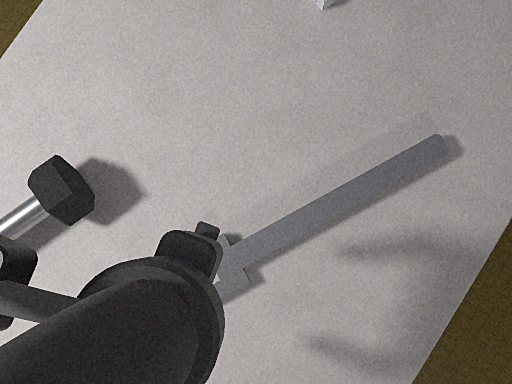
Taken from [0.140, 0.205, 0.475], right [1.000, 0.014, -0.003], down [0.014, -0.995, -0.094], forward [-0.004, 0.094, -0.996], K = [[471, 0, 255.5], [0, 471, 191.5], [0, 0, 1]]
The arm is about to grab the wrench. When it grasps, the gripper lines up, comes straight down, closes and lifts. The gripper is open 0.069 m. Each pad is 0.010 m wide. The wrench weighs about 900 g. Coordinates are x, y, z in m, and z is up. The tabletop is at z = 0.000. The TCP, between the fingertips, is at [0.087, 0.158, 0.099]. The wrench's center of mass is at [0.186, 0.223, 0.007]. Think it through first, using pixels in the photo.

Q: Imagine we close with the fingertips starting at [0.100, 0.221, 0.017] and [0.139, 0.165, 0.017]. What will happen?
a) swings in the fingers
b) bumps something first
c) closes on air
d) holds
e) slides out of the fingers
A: Open fingertips: [216, 219] and [255, 278]
Their height above the table: 0.017 m
Way in: clear.
Between the pads: nothing. They close 0.002 m short of it.
Answer: c
